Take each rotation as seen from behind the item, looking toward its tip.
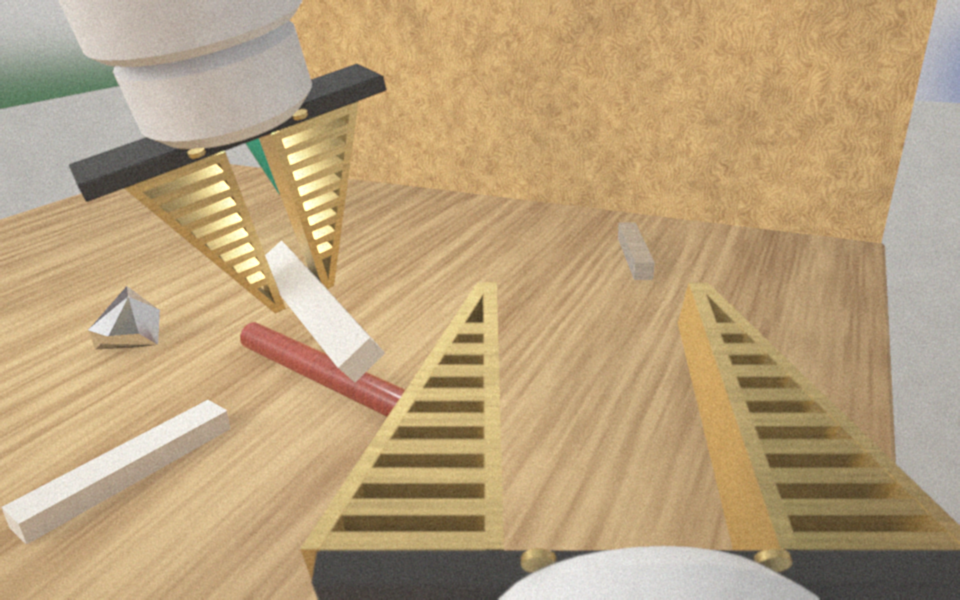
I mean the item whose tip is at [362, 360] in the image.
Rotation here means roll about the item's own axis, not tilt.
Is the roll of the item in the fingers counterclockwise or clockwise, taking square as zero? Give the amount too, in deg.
clockwise, 22°
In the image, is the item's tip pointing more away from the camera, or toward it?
toward
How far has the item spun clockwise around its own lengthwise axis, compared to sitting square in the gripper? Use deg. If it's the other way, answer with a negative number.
22
